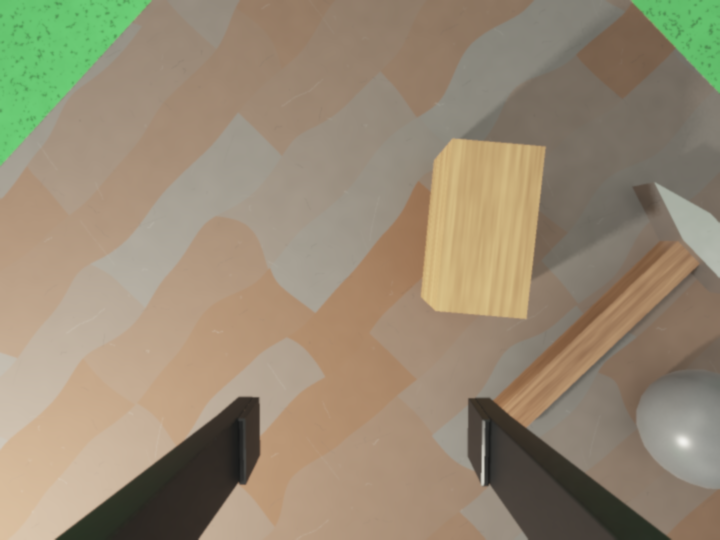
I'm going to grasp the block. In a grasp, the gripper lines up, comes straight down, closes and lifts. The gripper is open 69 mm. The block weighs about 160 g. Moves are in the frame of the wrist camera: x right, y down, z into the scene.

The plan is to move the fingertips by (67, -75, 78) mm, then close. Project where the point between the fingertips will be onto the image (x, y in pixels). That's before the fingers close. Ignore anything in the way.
(494, 224)

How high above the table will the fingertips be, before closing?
70 mm

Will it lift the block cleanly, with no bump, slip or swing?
No

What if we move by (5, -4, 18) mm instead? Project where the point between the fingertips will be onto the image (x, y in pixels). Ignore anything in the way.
(377, 398)

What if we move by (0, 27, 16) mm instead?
(363, 483)
